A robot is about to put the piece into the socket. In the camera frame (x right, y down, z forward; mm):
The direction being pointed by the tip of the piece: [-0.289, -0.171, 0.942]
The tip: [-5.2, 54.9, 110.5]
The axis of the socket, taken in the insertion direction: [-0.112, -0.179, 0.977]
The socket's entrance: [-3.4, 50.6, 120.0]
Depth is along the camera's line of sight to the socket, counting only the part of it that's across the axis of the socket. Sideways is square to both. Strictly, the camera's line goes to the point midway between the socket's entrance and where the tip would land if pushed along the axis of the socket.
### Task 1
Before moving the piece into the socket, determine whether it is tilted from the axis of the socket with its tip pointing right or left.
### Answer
Left

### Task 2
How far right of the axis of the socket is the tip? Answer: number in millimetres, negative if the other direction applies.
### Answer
-3.2

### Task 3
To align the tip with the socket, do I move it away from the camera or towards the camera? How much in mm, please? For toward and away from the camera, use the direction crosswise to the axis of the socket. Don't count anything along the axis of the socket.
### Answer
Towards, 2.3 mm
